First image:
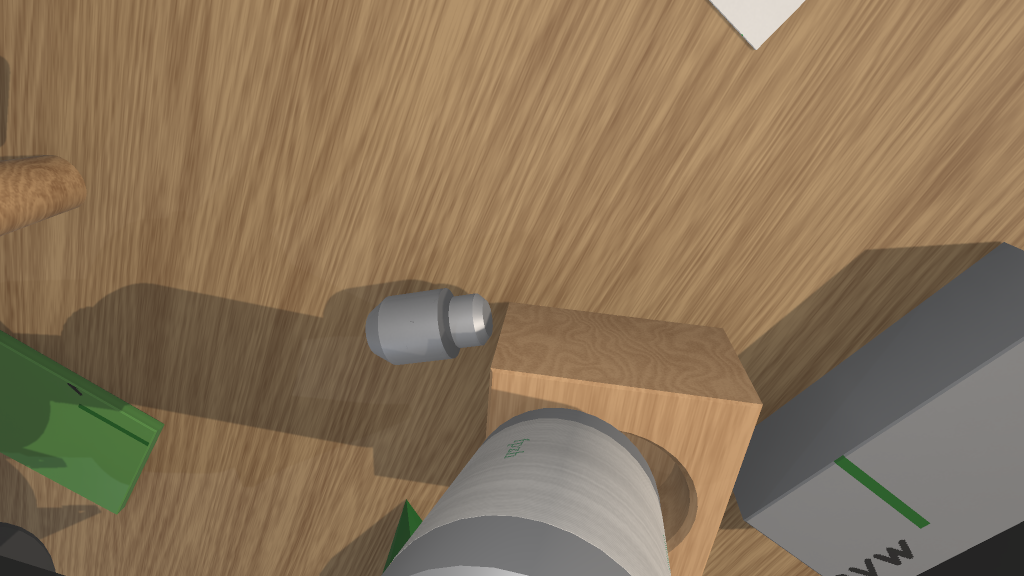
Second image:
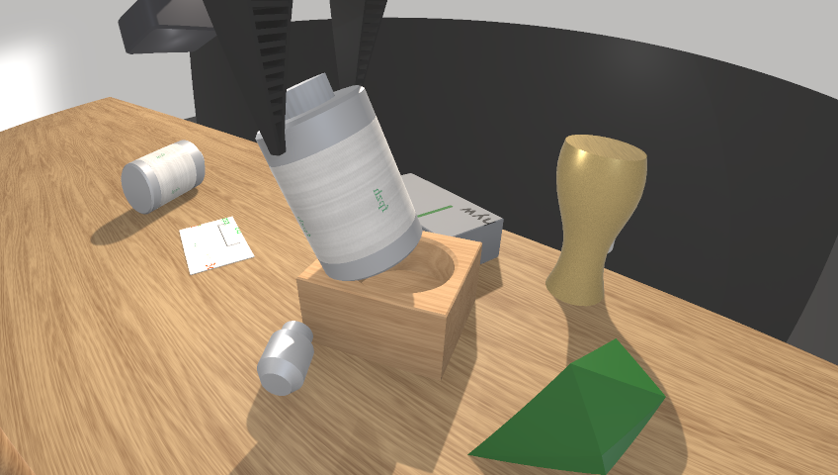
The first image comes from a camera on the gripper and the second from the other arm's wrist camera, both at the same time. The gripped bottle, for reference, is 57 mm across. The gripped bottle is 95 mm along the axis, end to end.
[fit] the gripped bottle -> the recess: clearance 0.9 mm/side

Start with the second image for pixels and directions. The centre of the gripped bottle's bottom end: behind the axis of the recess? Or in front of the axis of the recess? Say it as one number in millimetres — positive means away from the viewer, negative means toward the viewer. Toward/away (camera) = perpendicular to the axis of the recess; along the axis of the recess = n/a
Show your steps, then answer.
The second image: leading end at (373, 250), recess at (402, 260)
The first image: leading end at (560, 499), recess at (597, 504)
Let g be the gap along the axis, d the offset away from the second image's camera, and s the offset to the right in the second image
s ≈ -16.0 mm
In the second image it looks 5.5 mm out along the axis: 0.85 g + 0.52 d + 0.02 s = 5.5
In the first image it looks -10.8 mm across the axis (right is positive): 0.97 d + 0.23 s = -10.8
Solving: g = 11.3 mm, d = -7.3 mm
=> -7.3
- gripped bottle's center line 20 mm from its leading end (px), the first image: (551, 535)
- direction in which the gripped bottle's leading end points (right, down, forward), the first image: [0.22, -0.05, 0.97]
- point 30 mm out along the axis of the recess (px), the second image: (403, 212)
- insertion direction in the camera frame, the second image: [-0.03, 0.87, 0.49]
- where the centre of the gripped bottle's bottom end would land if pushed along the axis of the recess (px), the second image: (374, 267)
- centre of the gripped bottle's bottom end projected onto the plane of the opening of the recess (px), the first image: (562, 471)
